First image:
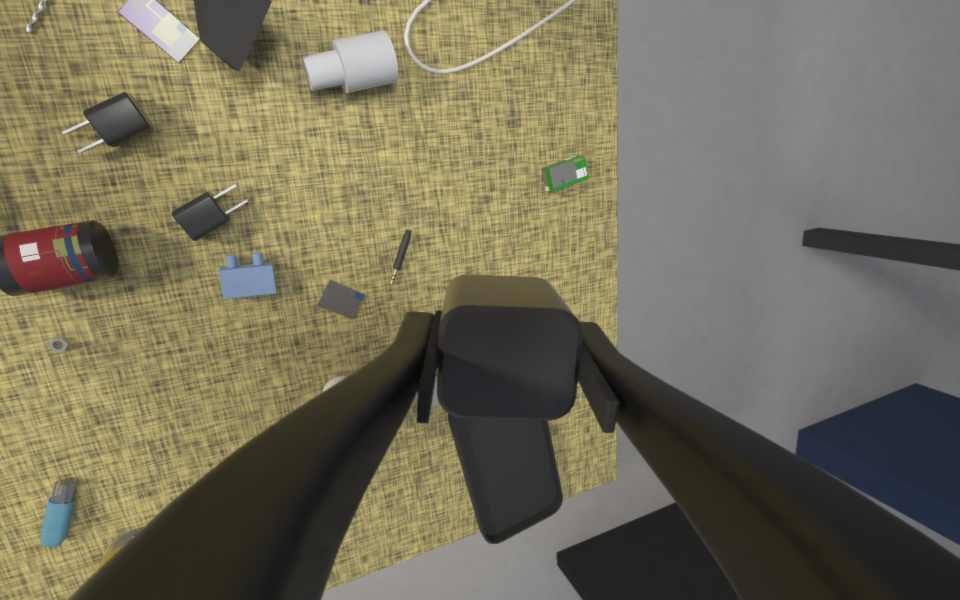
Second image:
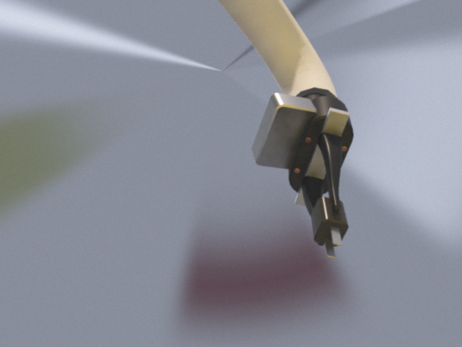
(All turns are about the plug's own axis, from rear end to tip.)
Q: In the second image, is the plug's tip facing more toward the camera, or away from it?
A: Toward

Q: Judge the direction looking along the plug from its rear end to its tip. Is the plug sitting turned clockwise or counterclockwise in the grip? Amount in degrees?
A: Counterclockwise, 1 deg

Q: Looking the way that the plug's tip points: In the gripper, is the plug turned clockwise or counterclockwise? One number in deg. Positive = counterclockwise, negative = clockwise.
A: 1

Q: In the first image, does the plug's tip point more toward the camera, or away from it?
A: Away
